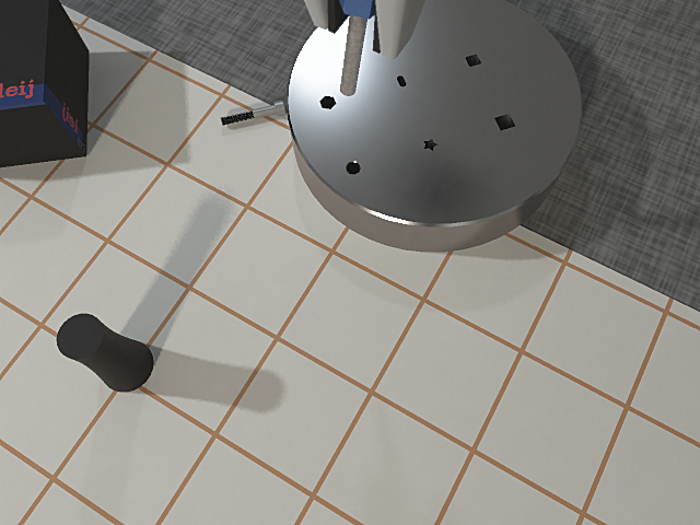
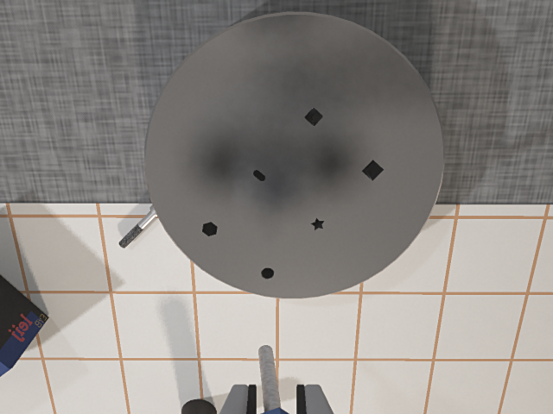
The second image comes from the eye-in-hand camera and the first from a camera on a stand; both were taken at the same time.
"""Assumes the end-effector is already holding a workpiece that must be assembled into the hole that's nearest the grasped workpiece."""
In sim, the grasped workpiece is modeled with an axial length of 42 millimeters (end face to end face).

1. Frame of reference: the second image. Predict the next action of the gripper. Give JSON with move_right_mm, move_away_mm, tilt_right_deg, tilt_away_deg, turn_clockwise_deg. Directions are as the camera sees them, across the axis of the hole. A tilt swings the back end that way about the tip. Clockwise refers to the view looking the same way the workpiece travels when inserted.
{"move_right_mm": -0.1, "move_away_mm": -1.5, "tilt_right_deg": -5, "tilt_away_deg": 5, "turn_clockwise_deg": 0}
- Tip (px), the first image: (347, 89)
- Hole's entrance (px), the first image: (353, 167)
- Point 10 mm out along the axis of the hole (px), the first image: (352, 153)
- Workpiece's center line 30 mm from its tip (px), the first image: (359, 12)
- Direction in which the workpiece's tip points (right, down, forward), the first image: [-0.10, 0.40, 0.91]
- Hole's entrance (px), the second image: (267, 273)
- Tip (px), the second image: (265, 351)
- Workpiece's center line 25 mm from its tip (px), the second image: (272, 403)
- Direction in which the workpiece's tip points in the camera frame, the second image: [-0.09, -0.30, 0.95]
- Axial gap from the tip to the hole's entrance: 47.0 mm
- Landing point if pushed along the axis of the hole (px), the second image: (267, 276)
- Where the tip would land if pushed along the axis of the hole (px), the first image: (351, 170)

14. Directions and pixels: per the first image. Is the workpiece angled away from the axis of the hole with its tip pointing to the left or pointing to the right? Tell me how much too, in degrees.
Left, 7 degrees

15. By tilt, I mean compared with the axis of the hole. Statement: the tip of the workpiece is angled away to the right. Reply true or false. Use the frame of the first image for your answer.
false
